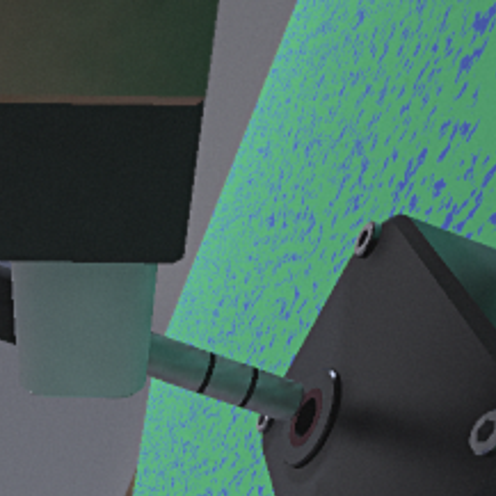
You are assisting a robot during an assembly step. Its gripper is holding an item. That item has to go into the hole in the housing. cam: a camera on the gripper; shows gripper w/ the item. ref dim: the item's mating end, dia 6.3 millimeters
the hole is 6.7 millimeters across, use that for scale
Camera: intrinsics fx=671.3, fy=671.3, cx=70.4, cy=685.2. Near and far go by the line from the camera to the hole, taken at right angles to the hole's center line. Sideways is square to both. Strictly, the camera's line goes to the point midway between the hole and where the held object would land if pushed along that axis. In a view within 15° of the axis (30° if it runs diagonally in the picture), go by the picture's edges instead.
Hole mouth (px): [305, 418]
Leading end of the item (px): [297, 404]
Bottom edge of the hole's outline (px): [298, 437]
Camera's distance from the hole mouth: 13.3 cm
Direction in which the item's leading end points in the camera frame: [0.96, 0.23, 0.17]
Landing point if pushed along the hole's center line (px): [317, 410]

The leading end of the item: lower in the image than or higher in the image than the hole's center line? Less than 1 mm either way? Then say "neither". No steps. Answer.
Higher

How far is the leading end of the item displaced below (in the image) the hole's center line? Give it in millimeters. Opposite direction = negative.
-1.6

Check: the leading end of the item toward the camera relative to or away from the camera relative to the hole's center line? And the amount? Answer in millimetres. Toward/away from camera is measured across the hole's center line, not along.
3.3 mm toward

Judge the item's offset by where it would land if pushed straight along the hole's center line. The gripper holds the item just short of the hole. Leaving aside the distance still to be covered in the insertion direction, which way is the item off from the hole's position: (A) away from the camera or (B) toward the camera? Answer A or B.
B

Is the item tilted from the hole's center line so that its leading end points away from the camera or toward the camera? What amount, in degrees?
3.9° toward

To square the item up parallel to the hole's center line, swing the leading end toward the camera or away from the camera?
Away

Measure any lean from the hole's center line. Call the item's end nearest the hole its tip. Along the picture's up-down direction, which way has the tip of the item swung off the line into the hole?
Downward
